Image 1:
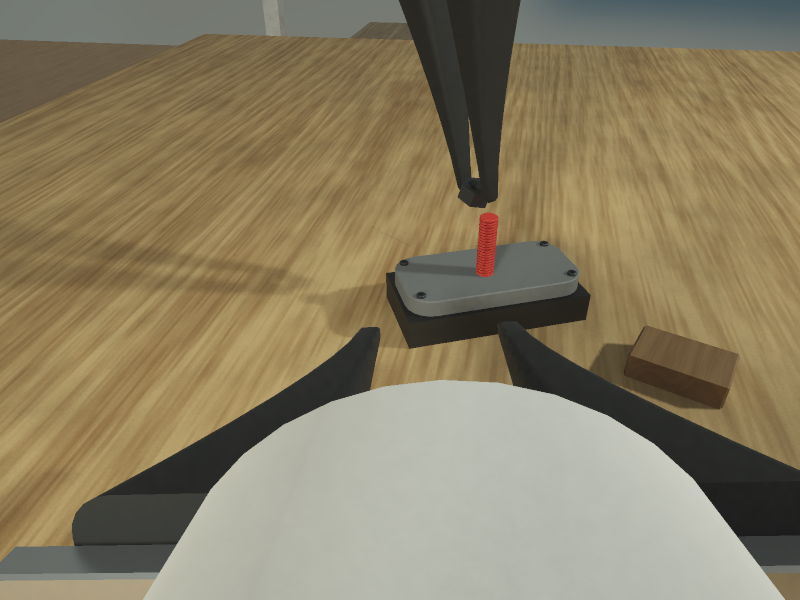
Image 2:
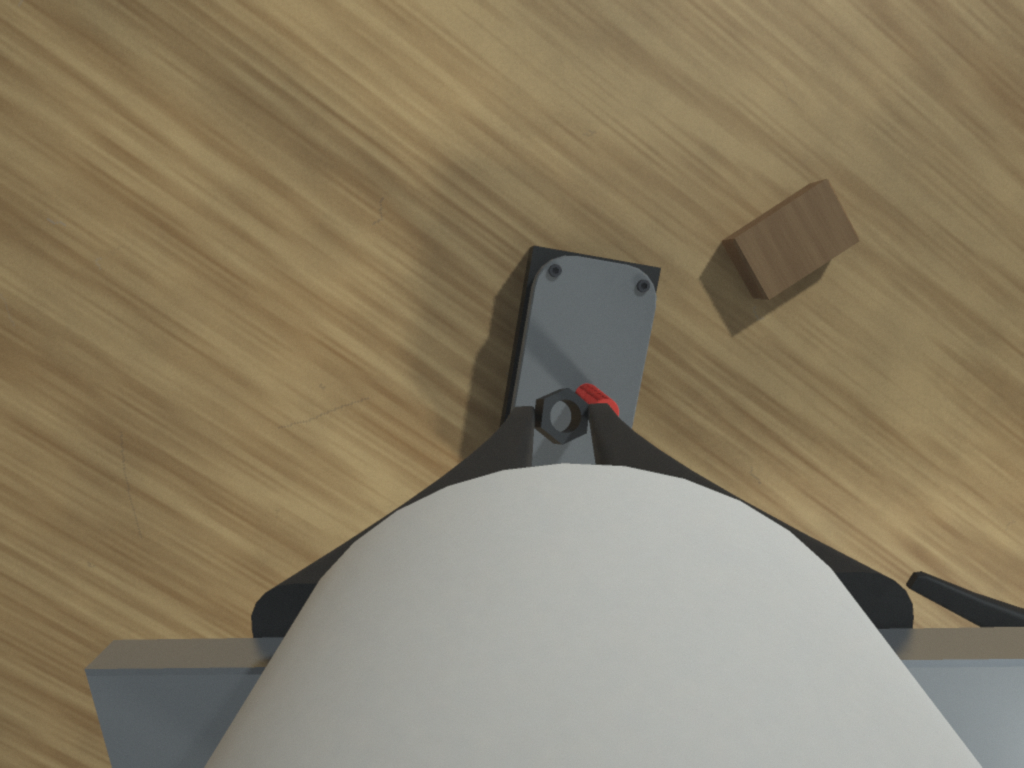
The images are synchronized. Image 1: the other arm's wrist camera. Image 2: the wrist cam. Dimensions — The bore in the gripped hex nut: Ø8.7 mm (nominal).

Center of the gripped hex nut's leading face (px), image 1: [472, 199]
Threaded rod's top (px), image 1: [489, 216]
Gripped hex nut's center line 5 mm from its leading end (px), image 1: [476, 189]
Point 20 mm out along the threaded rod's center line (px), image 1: [493, 171]
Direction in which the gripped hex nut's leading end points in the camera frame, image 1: [-0.26, 0.71, 0.65]
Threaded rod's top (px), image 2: [605, 412]
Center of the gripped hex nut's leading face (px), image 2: [556, 416]
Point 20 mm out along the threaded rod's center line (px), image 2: [623, 429]
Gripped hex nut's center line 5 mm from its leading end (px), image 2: [563, 416]
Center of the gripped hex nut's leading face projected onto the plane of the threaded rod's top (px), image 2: [555, 414]
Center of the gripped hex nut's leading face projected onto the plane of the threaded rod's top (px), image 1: [472, 203]
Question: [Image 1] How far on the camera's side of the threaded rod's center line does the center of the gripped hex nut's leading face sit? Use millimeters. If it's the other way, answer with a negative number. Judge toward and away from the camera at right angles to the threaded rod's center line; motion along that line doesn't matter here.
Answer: -12
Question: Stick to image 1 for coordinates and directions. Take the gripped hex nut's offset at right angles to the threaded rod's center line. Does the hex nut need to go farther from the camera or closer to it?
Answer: Closer to the camera, by 12 mm.
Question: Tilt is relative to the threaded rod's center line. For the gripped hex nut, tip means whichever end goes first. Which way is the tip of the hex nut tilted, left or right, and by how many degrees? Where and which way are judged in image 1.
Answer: Left, 16.8 degrees
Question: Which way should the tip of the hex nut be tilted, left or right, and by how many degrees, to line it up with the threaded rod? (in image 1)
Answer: Right, 16.8 degrees
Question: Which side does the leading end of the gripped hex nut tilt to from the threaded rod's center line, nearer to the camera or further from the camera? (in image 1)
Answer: Further
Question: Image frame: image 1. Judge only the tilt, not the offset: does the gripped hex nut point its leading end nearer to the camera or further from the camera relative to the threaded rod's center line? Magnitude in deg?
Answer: Further, 5.5°
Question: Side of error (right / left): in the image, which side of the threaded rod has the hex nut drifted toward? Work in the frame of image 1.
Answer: Left
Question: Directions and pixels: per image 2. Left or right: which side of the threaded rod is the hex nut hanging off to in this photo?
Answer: left
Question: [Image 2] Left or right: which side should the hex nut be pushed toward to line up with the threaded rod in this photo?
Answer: right
